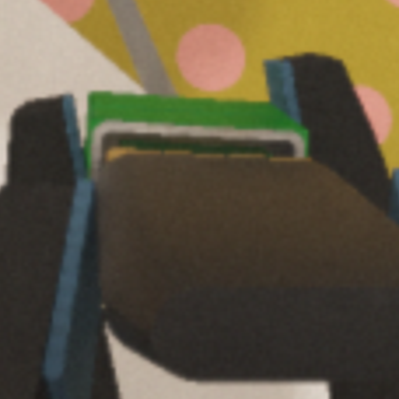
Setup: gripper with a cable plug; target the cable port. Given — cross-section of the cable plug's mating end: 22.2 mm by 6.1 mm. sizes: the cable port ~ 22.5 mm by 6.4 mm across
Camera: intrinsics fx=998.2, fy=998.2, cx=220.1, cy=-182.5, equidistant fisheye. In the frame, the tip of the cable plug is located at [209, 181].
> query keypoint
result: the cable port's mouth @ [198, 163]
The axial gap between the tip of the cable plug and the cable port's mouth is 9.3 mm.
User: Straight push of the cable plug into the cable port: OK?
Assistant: Yes. It's lined up and straight, so slide it straight in.
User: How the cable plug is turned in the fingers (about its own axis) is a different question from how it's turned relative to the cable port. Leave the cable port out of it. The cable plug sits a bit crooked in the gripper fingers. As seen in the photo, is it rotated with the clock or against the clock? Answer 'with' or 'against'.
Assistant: with
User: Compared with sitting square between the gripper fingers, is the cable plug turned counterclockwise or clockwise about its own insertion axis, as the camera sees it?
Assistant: Clockwise
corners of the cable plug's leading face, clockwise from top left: [106, 147], [313, 157], [308, 211], [103, 202]
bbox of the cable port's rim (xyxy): [98, 129, 296, 193]
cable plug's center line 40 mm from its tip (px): [287, 308]
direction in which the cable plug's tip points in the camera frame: [-0.14, 0.13, 0.98]
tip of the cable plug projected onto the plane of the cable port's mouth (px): [198, 163]
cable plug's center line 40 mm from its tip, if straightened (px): [288, 308]
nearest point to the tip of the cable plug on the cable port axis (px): [209, 180]
